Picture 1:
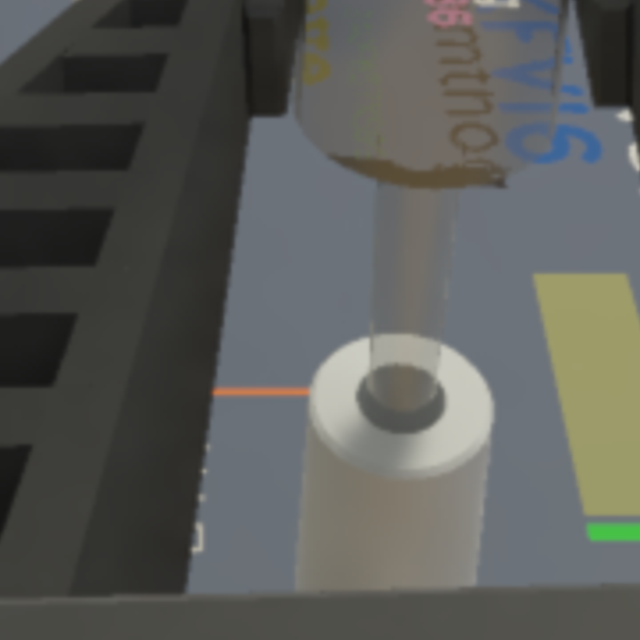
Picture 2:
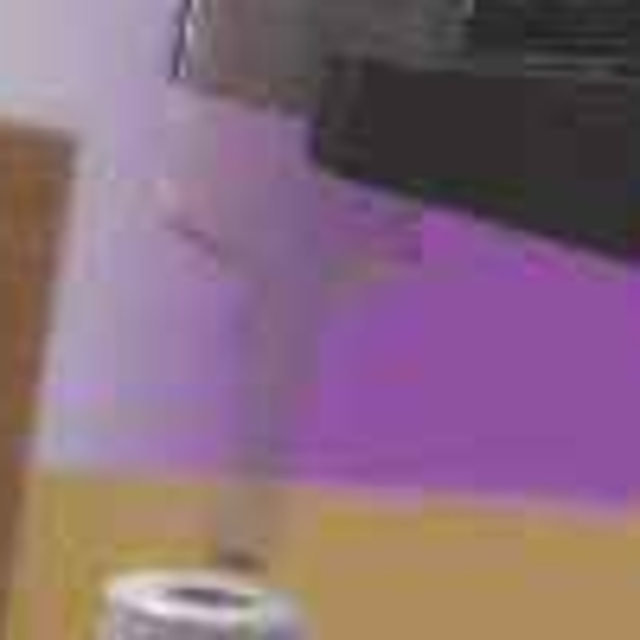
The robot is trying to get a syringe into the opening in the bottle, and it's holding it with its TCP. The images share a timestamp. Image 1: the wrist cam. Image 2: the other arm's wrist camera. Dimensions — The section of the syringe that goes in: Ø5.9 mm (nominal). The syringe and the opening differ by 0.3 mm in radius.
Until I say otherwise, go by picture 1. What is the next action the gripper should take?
Move the syringe 1.6 mm to the far side. Then slide it straight in.
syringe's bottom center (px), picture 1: (402, 384)
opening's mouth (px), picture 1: (401, 397)
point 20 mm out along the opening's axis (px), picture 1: (423, 146)
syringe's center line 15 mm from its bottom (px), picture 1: (417, 193)
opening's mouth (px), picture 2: (207, 596)
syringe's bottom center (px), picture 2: (236, 561)
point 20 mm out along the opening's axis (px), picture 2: (256, 299)
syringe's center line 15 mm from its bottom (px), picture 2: (273, 339)
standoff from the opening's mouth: 2.5 mm
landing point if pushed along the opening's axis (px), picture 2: (229, 598)
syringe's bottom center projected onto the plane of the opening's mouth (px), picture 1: (399, 415)

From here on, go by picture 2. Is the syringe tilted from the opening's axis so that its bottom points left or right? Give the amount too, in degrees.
0°
